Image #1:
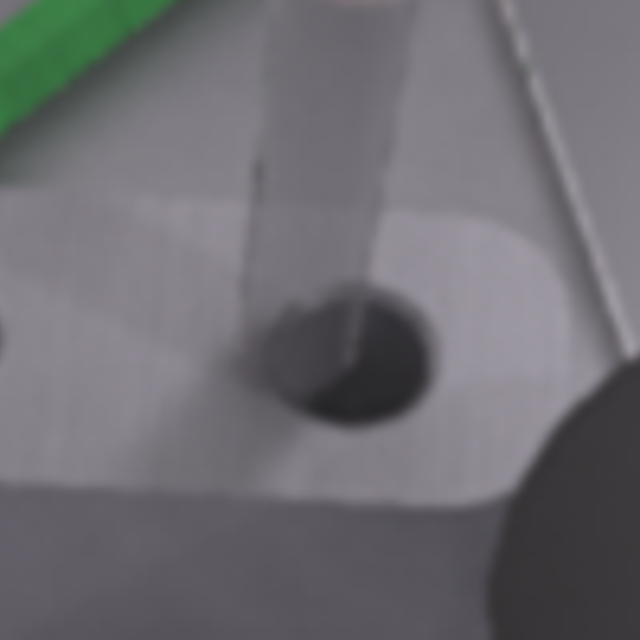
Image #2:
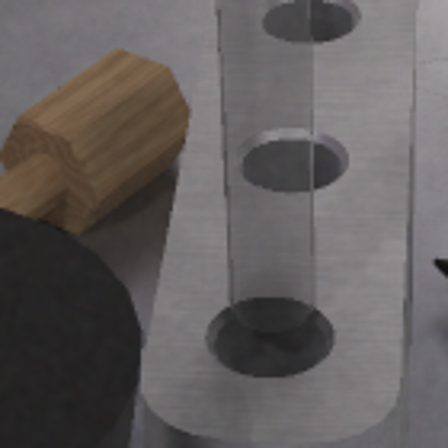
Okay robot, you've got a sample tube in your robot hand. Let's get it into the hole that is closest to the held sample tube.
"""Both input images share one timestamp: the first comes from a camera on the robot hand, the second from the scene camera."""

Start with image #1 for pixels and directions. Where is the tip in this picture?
[294, 348]

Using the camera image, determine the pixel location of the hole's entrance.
[353, 355]

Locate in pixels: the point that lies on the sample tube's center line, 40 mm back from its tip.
[341, 29]

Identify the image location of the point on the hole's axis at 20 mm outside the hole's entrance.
[351, 208]

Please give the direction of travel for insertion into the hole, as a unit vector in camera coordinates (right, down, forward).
[-0.06, 0.50, 0.87]

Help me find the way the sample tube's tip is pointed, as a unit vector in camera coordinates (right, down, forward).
[-0.16, 0.49, 0.86]

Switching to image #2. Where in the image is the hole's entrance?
[270, 336]

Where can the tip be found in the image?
[272, 305]

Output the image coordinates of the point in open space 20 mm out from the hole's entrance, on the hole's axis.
[267, 186]

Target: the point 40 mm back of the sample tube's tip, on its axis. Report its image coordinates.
[263, 19]

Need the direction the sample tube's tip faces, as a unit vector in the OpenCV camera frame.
[0.05, 0.83, 0.56]

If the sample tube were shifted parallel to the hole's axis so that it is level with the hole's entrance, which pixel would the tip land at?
[272, 310]

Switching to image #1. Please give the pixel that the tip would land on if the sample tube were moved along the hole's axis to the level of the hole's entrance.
[294, 352]

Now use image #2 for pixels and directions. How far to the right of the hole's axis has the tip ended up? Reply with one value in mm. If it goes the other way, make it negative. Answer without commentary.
0.4

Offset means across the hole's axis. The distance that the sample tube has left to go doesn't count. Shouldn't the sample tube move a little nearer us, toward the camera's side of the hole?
Yes

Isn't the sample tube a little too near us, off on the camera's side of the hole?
No

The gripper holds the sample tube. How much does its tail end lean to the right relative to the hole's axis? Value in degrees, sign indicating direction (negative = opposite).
0

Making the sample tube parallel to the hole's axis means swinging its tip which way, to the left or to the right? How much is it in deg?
0°

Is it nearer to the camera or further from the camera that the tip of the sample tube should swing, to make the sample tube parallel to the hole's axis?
nearer

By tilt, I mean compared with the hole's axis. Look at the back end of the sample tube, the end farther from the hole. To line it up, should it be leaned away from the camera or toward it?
Away
